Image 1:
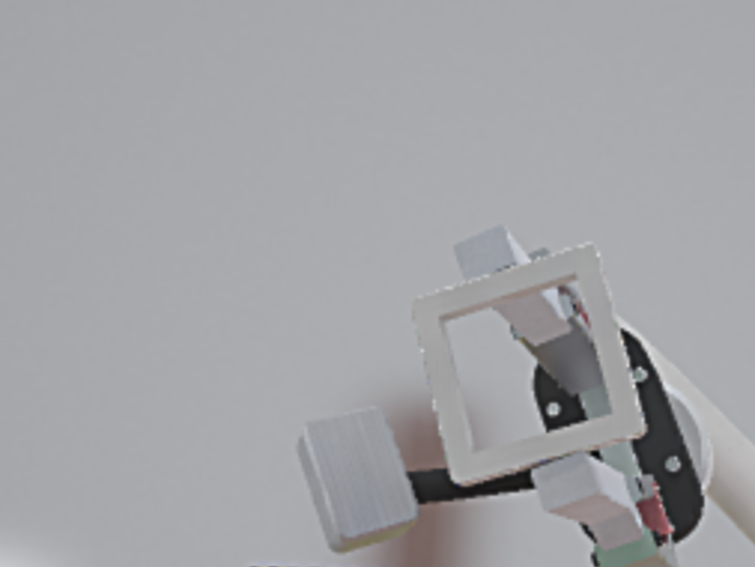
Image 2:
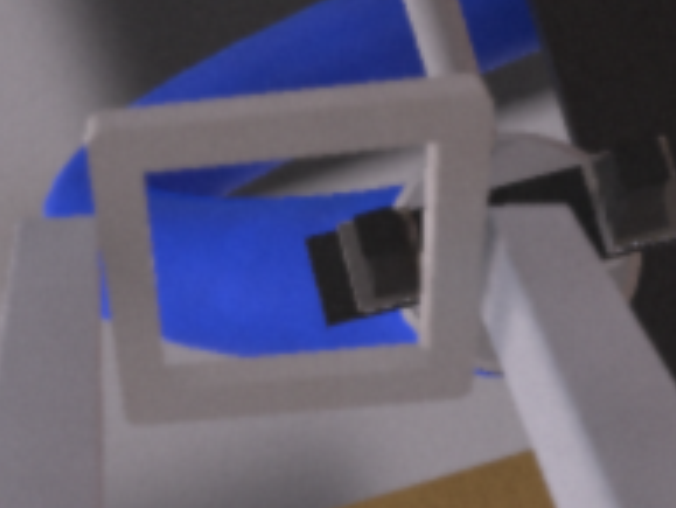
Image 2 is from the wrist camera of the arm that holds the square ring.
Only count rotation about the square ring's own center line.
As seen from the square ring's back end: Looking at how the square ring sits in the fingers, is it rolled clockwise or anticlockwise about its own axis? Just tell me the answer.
Anticlockwise

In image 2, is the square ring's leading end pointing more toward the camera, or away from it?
Away

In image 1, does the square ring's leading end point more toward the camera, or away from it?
Toward
